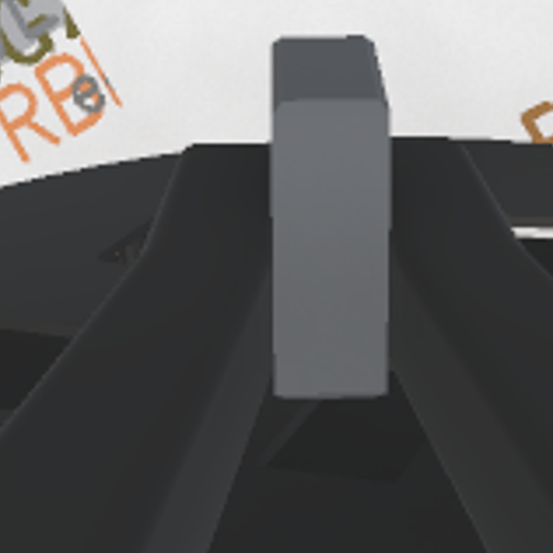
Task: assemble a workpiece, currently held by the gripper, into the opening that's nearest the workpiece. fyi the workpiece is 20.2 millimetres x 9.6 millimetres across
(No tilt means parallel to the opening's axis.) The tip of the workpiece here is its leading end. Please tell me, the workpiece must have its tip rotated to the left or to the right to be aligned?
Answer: To the right.

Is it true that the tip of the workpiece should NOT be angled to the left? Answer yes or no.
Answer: yes

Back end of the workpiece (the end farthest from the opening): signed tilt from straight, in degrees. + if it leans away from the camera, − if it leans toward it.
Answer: -4°

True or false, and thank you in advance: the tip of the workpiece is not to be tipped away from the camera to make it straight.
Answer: True

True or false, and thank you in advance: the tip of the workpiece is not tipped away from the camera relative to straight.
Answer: False

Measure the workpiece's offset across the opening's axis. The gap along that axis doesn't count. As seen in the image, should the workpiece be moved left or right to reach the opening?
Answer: Right

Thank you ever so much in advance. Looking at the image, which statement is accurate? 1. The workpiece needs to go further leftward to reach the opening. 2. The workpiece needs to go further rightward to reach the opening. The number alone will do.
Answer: 2

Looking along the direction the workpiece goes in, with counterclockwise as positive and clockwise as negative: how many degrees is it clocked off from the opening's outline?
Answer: 24°

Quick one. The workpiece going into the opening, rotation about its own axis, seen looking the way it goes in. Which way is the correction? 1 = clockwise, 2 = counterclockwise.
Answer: 1
